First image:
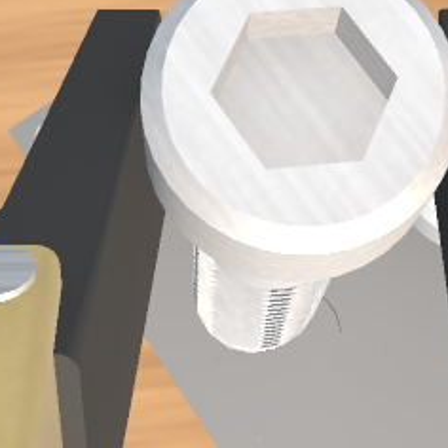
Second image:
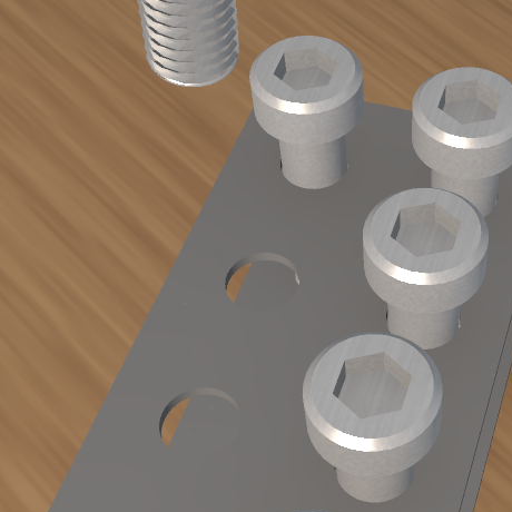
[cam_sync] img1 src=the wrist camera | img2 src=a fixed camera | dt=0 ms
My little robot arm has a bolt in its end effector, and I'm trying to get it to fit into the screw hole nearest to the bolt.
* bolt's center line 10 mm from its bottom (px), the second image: [188, 12]
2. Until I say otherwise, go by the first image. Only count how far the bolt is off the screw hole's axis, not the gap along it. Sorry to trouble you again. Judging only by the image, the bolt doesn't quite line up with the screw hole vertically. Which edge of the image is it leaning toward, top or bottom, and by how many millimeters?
Bottom, 4.1 mm
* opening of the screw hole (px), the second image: [262, 281]
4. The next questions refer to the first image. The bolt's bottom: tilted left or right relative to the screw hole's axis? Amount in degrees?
5° left
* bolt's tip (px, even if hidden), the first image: [255, 288]
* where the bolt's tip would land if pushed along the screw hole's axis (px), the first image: [272, 359]
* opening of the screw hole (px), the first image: [293, 334]
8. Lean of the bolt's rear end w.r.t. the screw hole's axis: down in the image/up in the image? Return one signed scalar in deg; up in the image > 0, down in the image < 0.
1
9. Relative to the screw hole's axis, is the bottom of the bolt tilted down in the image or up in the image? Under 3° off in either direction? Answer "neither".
neither
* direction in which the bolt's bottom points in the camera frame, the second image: [-0.11, 0.54, 0.84]
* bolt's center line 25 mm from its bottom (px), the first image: [267, 241]
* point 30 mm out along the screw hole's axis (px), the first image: [289, 303]
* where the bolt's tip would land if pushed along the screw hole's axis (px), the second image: [238, 280]
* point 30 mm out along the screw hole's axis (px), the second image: [247, 191]
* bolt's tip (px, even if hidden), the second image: [193, 55]
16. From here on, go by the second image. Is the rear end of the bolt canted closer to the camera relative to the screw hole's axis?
yes
